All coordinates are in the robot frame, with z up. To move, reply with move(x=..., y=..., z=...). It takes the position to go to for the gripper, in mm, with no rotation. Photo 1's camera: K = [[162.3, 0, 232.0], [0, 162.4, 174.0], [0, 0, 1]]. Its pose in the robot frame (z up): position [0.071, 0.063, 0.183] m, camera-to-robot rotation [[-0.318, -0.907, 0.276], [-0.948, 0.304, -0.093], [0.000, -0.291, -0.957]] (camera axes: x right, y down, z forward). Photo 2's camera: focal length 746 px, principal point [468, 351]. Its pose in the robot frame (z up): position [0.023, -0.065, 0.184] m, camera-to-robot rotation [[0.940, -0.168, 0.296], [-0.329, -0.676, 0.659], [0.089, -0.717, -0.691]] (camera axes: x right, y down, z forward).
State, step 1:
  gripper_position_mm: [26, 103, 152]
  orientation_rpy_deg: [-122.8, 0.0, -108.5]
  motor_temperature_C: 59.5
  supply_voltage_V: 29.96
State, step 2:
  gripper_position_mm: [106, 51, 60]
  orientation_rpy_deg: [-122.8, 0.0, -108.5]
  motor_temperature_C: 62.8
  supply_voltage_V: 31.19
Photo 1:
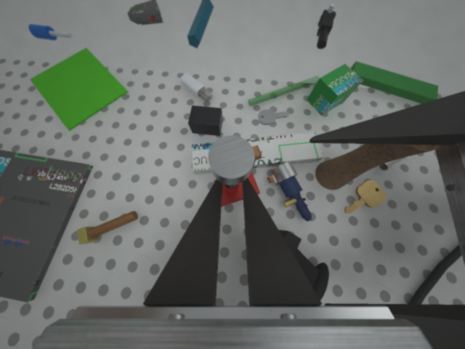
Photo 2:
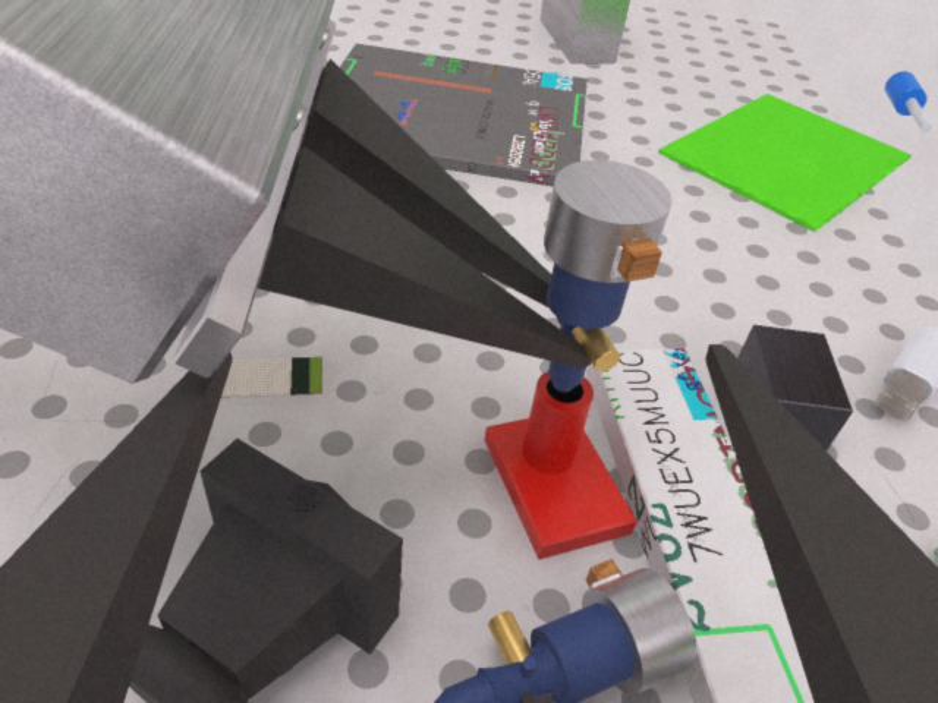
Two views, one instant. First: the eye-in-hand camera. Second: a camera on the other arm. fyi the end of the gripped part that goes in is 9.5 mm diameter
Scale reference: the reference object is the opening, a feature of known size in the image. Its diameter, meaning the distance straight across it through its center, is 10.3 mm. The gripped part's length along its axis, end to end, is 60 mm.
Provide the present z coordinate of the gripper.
60 mm
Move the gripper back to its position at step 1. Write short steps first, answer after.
Now at [106, 51, 60]
Move by [-80, 52, 92]
x: 106 - 80 = 26
y: 51 + 52 = 103
z: 60 + 92 = 152
Answer: move(x=26, y=103, z=152)
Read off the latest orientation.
[-122.8, 0.0, -108.5]
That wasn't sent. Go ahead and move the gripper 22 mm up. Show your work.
Now at [106, 51, 60]
Move by [0, 0, 22]
x: 106 + 0 = 106
y: 51 + 0 = 51
z: 60 + 22 = 82
Answer: move(x=106, y=51, z=82)
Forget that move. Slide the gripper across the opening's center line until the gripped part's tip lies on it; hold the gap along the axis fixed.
move(x=108, y=52, z=60)
